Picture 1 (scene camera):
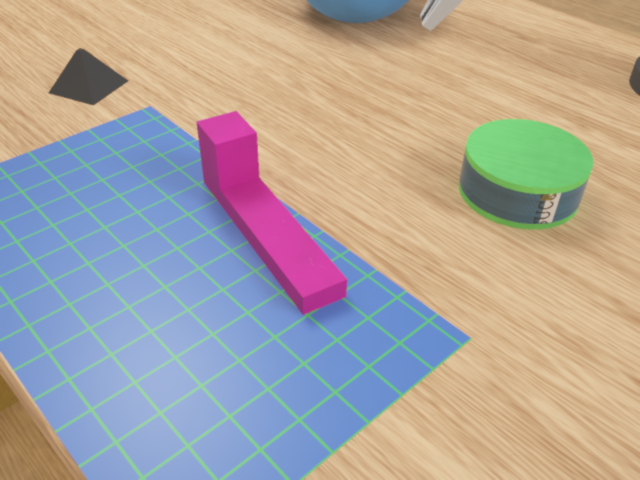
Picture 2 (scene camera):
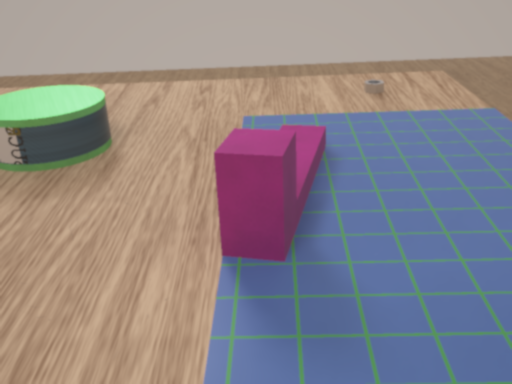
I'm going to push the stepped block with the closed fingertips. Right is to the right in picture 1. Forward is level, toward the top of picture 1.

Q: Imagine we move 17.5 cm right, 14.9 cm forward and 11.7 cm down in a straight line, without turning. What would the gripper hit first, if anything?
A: Nothing
